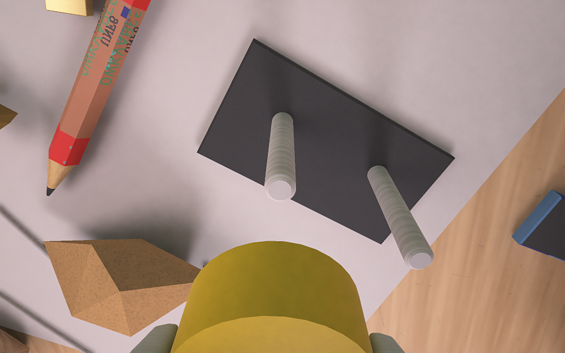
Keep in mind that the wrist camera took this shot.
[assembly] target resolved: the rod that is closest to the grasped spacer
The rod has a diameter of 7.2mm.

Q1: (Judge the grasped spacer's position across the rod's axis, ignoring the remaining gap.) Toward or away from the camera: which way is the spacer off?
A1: Away from the camera
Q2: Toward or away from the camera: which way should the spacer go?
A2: Toward the camera
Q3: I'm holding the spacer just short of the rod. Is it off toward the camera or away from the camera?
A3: It's off away from the camera.
